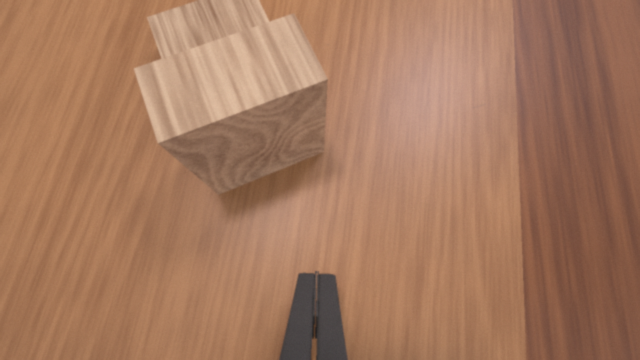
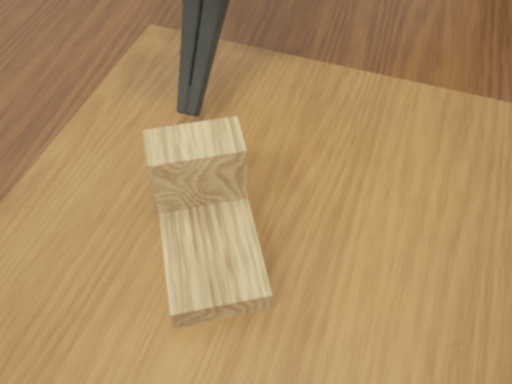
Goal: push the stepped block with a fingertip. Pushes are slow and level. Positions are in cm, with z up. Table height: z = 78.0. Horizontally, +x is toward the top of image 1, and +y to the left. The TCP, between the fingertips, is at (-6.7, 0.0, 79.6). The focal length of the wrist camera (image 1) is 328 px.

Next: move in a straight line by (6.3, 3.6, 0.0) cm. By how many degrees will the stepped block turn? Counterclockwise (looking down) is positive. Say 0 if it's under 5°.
-16

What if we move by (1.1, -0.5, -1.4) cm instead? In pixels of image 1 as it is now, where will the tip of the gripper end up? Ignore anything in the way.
(327, 253)

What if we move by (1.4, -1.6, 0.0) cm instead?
(358, 244)

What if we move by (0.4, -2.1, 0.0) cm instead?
(374, 270)
